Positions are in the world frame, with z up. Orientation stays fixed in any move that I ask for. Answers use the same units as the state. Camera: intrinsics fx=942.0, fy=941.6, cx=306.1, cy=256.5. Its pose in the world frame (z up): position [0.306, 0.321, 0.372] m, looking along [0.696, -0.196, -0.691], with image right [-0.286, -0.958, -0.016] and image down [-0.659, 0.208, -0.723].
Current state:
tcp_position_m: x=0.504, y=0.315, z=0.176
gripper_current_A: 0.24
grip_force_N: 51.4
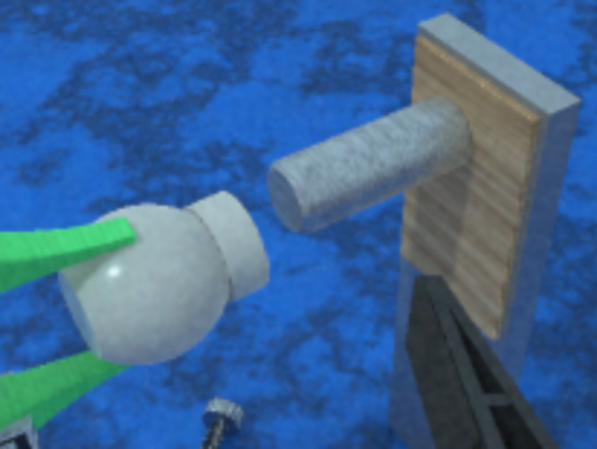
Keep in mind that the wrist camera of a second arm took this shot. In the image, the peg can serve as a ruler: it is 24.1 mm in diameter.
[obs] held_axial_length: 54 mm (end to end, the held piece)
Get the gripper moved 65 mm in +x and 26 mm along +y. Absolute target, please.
x=0.569, y=0.341, z=0.176
